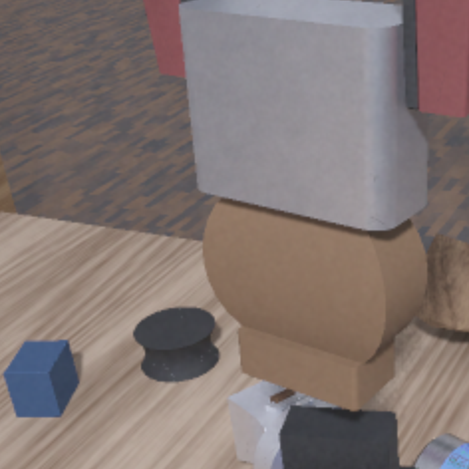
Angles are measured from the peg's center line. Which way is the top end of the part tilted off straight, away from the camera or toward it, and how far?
Away from the camera, 2 degrees

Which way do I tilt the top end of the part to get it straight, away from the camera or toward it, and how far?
Toward the camera, 2 degrees

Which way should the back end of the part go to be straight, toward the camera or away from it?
Toward the camera, by 2°.

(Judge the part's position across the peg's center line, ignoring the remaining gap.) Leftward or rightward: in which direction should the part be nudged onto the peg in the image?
Rightward

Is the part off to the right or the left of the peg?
It's off to the left.

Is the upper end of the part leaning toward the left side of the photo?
No

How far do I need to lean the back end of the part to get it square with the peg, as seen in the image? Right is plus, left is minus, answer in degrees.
-3°

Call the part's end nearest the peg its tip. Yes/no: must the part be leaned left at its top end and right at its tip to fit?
yes

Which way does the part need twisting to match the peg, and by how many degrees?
Counterclockwise, 21°
